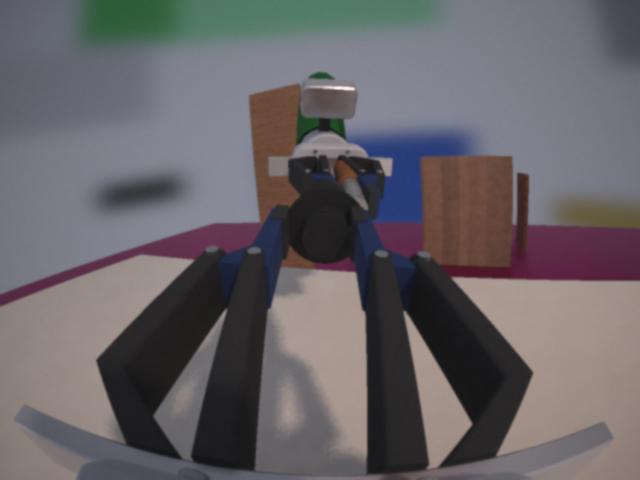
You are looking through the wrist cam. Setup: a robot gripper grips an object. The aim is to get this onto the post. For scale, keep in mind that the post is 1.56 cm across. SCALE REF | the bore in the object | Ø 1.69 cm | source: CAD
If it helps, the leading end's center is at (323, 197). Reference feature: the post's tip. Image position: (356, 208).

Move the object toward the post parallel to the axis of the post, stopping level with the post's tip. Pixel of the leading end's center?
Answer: (323, 194)
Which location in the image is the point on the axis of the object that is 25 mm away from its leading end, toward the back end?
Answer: (324, 210)
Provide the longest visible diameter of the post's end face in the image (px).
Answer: 23
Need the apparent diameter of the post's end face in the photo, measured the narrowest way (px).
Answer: 22
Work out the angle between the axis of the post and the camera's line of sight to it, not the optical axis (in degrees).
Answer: 21
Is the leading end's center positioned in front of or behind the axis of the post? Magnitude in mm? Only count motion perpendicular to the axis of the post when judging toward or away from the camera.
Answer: 13.8 mm in front
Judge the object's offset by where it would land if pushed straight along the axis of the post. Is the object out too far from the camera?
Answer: No
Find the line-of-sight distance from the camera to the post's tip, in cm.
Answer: 21.4 cm
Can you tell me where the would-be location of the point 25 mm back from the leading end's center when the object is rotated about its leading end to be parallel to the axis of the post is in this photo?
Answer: (323, 211)
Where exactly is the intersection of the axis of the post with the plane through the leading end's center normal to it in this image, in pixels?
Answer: (357, 212)
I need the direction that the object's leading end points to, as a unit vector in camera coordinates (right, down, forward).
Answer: [-0.02, -0.41, 0.91]
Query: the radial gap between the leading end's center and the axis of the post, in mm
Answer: 24.3
